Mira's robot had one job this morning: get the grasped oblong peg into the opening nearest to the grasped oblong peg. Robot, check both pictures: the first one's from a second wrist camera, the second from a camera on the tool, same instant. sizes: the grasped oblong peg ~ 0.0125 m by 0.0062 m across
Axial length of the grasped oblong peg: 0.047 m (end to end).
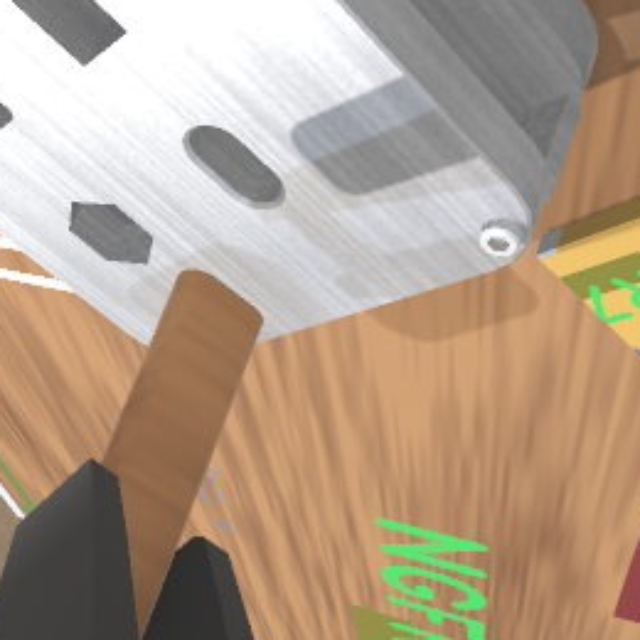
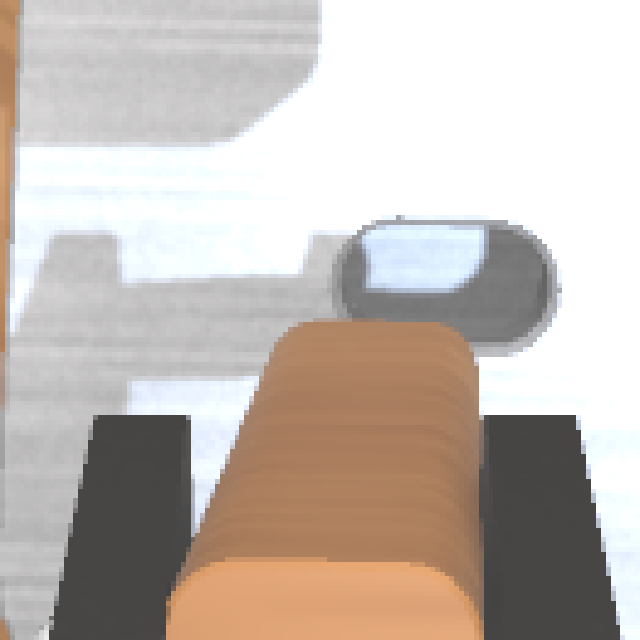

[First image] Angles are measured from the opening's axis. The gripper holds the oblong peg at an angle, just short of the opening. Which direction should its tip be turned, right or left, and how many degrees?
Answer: Right, 2.4 degrees

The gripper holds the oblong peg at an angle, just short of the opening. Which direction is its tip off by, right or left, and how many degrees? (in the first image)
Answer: Left, 2.4 degrees

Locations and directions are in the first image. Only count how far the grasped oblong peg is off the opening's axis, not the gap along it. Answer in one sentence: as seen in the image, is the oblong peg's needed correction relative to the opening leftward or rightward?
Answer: Its needed correction is leftward.

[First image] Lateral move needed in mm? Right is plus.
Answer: -5 mm

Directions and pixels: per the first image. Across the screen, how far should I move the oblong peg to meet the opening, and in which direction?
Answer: 5 mm to the left
